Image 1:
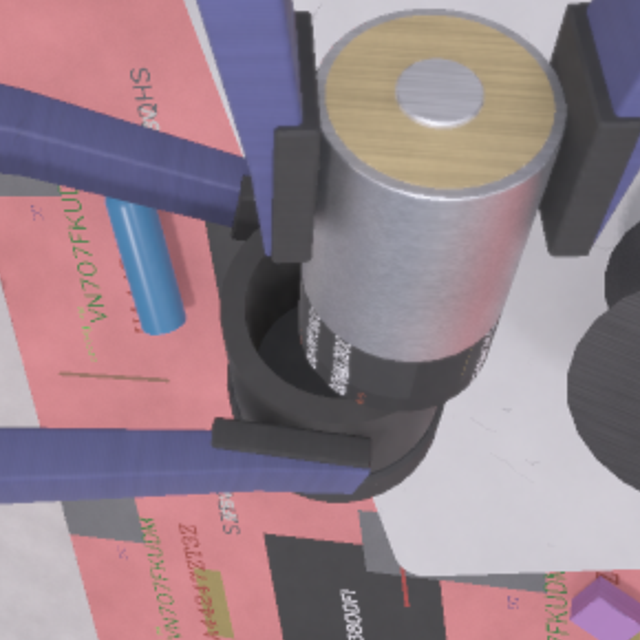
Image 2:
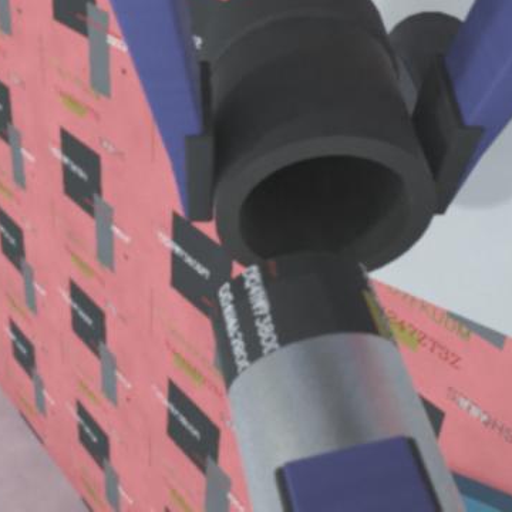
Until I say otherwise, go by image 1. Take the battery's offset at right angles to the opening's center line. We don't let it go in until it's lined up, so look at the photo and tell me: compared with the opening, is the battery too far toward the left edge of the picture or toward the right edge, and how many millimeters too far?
Toward the right edge, 10.1 mm

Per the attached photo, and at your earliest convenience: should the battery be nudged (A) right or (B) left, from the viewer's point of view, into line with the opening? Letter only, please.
B

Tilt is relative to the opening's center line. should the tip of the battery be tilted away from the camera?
yes

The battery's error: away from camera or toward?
Toward the camera.

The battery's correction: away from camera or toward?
Away from the camera.

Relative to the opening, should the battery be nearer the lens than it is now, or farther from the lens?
Farther

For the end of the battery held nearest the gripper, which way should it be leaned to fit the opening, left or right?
left

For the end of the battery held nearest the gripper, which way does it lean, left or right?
right
